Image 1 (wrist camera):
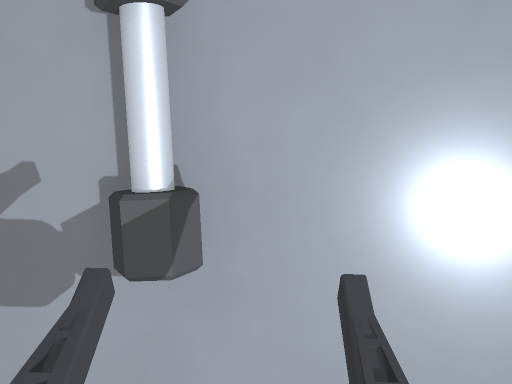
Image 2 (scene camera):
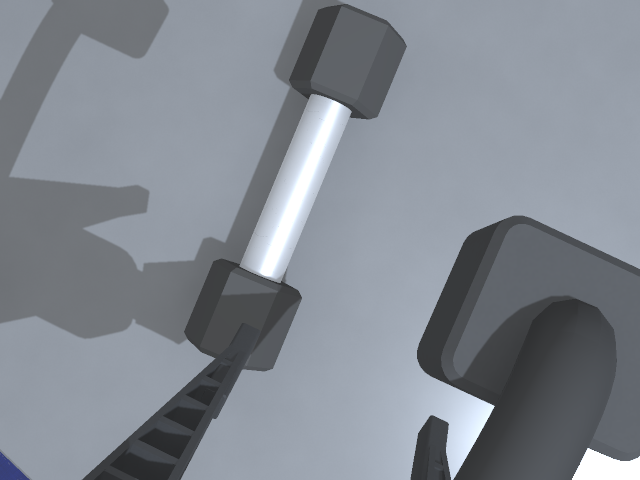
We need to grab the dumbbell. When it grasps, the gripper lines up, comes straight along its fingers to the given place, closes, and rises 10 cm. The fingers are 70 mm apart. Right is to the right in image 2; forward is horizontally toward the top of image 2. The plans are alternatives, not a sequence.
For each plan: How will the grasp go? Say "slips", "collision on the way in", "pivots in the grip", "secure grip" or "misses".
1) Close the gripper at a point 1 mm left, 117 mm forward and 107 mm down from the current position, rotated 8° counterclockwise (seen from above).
misses
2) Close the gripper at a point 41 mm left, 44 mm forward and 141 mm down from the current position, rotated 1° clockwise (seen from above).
pivots in the grip
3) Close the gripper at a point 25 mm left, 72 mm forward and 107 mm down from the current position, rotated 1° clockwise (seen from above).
misses
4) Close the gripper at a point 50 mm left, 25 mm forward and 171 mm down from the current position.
collision on the way in
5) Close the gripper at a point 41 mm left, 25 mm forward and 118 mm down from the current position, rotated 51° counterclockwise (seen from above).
collision on the way in
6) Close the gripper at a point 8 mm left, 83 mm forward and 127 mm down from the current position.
secure grip
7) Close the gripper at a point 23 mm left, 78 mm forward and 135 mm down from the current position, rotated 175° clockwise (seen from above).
secure grip
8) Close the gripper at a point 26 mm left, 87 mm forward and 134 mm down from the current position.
secure grip
